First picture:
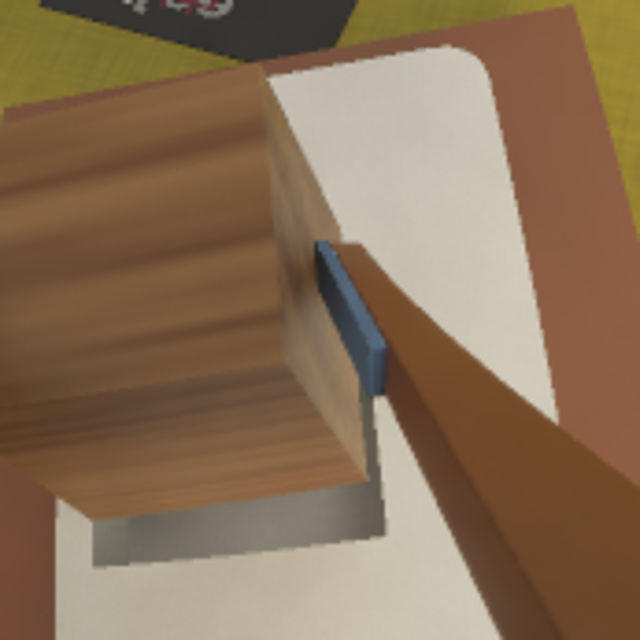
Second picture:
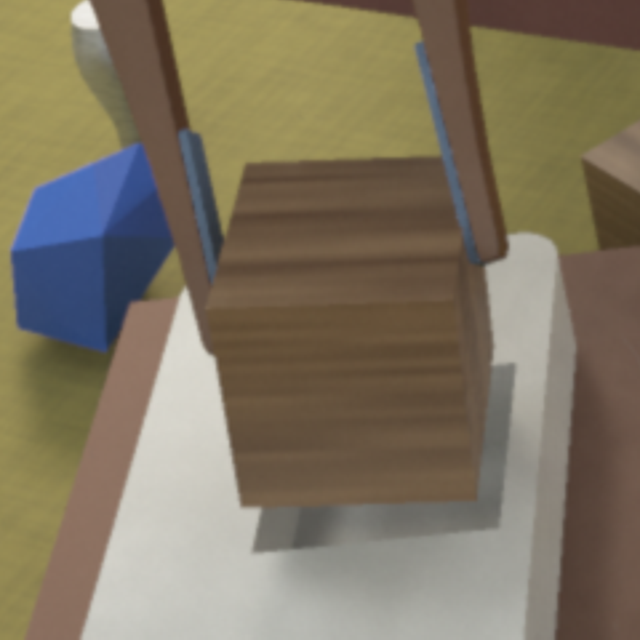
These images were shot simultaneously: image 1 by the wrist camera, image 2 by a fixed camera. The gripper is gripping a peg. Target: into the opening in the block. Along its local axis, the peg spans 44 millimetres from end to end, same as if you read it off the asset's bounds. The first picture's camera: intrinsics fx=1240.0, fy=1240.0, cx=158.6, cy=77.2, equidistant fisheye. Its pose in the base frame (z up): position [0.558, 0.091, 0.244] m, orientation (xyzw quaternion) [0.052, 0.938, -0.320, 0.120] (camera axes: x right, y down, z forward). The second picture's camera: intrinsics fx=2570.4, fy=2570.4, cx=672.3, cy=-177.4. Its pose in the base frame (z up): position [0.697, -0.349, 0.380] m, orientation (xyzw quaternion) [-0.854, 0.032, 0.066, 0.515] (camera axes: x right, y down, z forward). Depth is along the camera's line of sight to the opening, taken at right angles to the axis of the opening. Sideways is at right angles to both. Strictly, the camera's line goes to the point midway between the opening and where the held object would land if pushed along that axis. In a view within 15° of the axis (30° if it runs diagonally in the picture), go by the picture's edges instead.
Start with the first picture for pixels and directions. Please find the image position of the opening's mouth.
(230, 418)
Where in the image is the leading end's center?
(219, 373)
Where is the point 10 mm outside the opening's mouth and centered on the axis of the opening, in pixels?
(216, 394)
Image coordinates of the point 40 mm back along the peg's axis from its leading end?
(120, 251)
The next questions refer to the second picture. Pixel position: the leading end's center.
(372, 424)
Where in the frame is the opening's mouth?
(388, 454)
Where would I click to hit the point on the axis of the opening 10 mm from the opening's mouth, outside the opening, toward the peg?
(378, 413)
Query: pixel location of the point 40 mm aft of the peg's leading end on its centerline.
(347, 248)
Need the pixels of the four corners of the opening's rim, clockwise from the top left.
(287, 387), (516, 362), (499, 528), (251, 553)
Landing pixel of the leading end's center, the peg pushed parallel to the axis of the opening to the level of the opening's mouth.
(383, 467)
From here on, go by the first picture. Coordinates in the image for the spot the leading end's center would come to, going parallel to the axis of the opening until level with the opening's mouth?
(233, 398)
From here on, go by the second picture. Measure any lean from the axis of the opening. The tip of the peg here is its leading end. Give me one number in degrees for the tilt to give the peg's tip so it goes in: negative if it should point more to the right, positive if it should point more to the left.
-5.1°
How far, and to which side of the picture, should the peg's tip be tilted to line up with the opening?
5.1° to the right
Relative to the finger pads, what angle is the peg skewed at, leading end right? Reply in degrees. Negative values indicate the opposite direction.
-20.6
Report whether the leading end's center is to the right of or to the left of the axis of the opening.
left
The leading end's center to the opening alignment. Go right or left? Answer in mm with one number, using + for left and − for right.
-2
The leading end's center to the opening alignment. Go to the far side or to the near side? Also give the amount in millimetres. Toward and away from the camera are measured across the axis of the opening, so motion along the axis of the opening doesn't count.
far side, 3 mm
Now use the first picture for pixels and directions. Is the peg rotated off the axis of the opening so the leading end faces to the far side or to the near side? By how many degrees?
near side, 2.5°
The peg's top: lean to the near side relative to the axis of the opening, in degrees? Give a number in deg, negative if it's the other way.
-2.5
